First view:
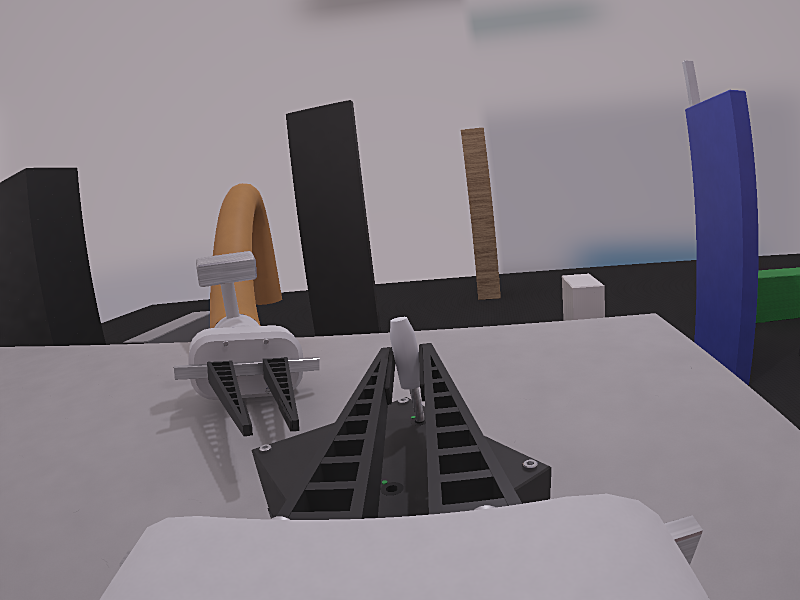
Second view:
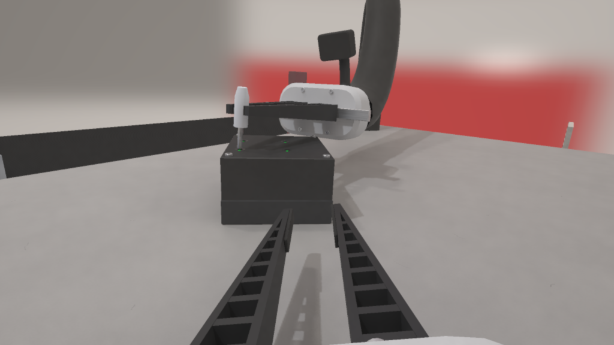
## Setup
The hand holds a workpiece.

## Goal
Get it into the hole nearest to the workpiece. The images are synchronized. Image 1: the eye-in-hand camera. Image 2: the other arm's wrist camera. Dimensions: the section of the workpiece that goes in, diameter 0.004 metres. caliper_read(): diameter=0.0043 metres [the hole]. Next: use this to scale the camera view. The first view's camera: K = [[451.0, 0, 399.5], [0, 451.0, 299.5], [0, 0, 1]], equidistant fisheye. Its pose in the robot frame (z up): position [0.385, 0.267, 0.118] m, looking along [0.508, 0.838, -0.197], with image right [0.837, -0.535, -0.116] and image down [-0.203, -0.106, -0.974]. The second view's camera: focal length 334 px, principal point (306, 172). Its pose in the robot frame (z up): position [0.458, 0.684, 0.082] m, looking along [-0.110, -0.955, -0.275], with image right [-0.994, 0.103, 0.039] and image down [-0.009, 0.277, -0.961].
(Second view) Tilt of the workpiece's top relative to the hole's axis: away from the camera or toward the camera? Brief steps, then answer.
If it were straight, the workpiece would be seen about 78° from end-on
It's seen about 74° from end-on
Its top leans 78 - 74 = 4° toward the camera, so its leading end points away from the camera
Answer: Toward
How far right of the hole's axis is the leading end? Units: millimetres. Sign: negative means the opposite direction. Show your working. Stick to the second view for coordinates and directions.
Leading end at (239, 148), hole at (240, 149)
Gap along the axis ≈ 0.3 mm
Pushed straight in, it lands at (239, 149)
Its miss has a component of 0.3 px left
Scale that way ≈ 1.29 px/mm
Offset = 0.3 / 1.29 = 0.2 mm
Answer: -0.2
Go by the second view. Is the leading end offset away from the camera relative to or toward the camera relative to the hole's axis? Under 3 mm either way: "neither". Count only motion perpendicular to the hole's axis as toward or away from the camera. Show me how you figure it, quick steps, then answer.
The second view: leading end at (239, 148), hole at (240, 149)
The first view: leading end at (420, 420), hole at (419, 421)
Let g be the gap along the axis, d the offset away from the second view's camera, and s the offset to the right in the second view
s ≈ -0.2 mm
In the second view it looks 0.4 mm out along the axis: 0.98 g + 0.21 d = 0.4
In the first view it looks 0.6 mm across the axis (right is positive): 0.6 d - 0.8 s = 0.6
Solving: g = 0.3 mm, d = 0.7 mm
Answer: neither
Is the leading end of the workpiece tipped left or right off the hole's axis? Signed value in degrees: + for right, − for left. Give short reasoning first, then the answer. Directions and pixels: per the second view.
Leading end at (239, 148)
30 mm back along its center line: (241, 110)
If it were straight, that would be at (239, 110)
The difference has a component of 2.3 px right
At about 1.33 px/mm, that's 2.3 / 1.33 = 1.7 mm
Its top leans asin(1.7 / 30) = 3° that way, so its leading end points left
Answer: -3
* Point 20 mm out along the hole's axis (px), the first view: (414, 380)
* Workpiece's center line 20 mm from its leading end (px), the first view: (412, 380)
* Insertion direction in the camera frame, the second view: [-0.04, 0.96, 0.27]
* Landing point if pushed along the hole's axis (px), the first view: (420, 421)
